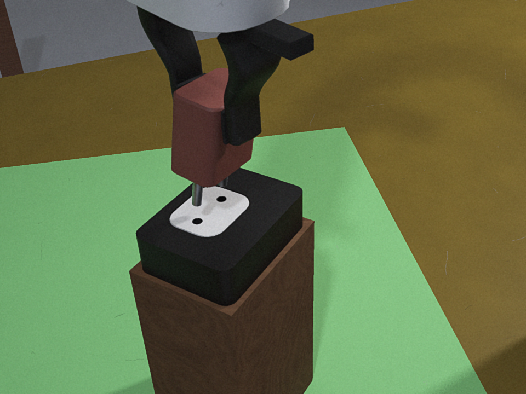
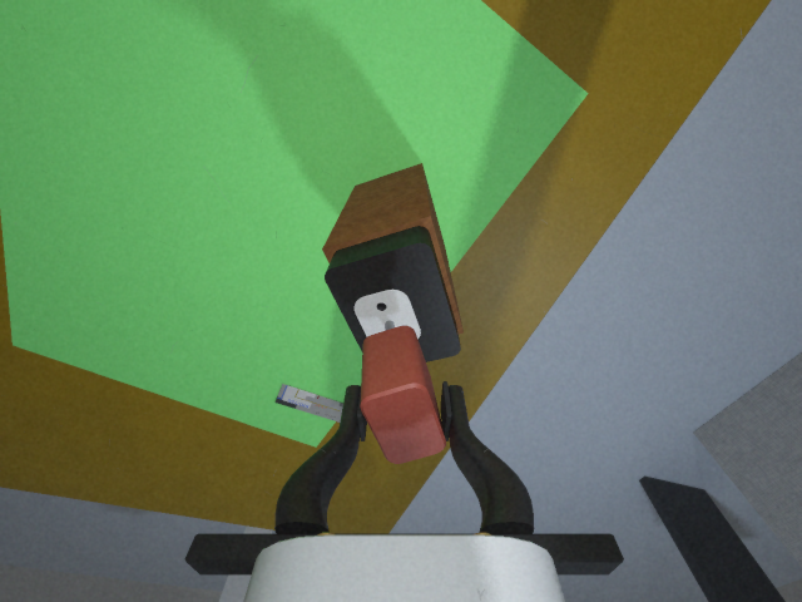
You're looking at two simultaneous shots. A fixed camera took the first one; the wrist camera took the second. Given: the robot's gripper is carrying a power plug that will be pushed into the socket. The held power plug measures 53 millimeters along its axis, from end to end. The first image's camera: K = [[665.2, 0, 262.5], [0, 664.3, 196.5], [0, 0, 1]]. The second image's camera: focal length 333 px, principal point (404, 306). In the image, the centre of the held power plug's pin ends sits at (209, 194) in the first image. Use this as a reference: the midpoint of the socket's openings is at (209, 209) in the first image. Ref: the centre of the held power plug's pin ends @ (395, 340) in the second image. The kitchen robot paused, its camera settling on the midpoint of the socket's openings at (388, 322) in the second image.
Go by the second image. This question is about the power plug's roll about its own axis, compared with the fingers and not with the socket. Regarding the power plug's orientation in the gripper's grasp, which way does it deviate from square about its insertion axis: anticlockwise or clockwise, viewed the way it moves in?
Anticlockwise

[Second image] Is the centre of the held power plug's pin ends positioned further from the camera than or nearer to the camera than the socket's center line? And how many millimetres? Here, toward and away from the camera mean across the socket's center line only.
further, 1 mm

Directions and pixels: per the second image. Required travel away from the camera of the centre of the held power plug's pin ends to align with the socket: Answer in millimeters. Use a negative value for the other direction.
-1

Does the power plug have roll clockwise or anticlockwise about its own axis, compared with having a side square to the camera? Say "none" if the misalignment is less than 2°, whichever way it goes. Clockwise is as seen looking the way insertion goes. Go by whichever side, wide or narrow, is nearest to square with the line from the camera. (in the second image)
anticlockwise

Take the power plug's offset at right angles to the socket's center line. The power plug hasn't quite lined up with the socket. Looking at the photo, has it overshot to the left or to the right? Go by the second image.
It has overshot to the right.

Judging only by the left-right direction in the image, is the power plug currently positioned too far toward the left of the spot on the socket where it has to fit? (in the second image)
No

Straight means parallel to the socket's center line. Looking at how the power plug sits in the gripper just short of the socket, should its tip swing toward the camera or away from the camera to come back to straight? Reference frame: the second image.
Its tip should swing 7° toward the camera.

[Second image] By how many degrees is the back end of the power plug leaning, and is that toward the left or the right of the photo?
5°, toward the right.

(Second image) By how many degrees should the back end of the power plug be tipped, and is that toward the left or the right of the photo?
5°, toward the left.
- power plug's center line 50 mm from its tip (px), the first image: (217, 93)
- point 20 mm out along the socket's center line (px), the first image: (205, 173)
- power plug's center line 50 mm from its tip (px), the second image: (405, 422)
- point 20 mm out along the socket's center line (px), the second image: (385, 348)
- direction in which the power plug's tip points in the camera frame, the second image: [-0.08, -0.47, 0.88]
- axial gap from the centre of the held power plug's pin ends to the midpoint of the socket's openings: 12 mm
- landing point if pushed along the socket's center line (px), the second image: (396, 324)
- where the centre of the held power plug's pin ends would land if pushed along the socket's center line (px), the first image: (212, 215)
